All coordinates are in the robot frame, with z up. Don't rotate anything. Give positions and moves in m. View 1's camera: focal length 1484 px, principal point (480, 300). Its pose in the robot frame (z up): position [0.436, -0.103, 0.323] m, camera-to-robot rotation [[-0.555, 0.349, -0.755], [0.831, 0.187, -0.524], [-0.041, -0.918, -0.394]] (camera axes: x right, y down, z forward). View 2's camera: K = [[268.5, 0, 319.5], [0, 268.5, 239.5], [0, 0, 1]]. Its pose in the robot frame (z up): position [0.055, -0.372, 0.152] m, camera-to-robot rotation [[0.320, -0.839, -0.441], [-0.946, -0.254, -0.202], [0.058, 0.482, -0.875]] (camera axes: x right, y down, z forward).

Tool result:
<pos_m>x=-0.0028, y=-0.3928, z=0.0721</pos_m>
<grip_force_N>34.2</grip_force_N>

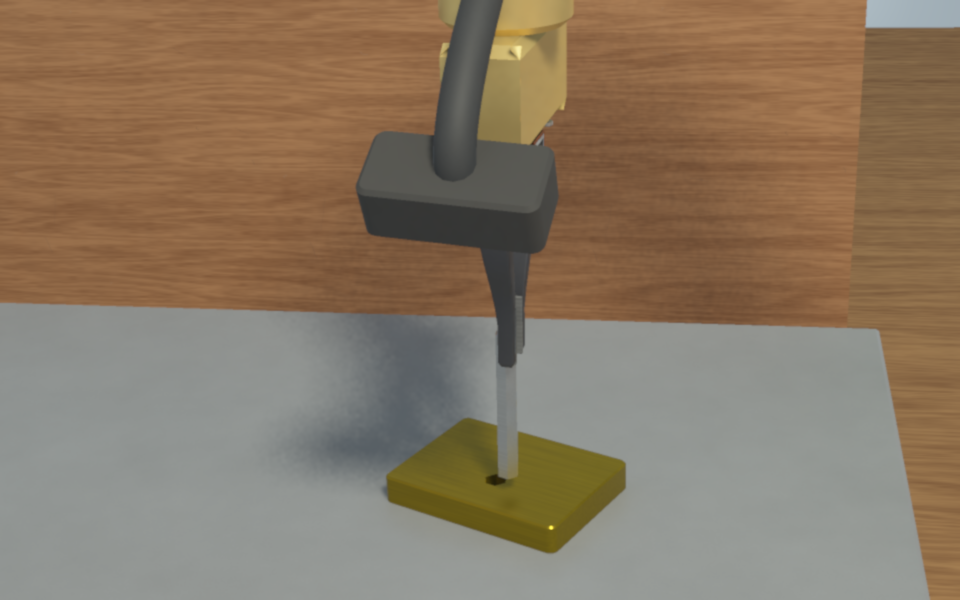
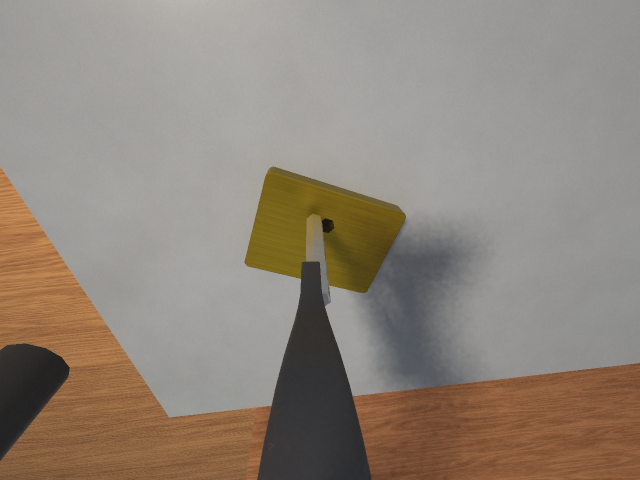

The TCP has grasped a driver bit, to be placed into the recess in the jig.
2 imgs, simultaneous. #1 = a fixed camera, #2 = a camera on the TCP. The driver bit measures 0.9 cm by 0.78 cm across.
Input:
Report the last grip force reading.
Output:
34.2 N
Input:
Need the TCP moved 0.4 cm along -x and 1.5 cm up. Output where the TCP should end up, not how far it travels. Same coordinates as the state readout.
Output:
x=-0.0068, y=-0.3928, z=0.0871
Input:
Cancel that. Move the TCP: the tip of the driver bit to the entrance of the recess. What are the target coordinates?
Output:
x=-0.0068, y=-0.4019, z=0.0651
